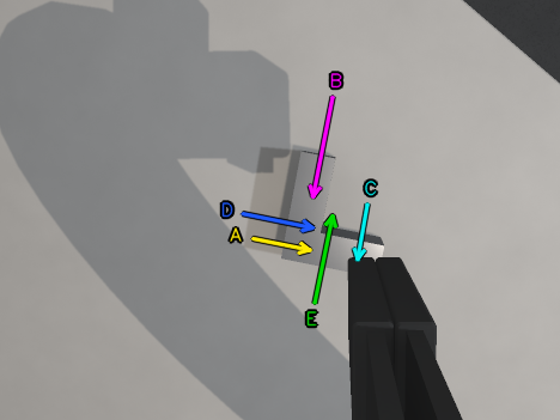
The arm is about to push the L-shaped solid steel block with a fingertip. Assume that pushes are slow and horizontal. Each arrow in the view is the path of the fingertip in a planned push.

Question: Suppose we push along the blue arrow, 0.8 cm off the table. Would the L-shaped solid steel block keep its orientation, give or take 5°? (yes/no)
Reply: no
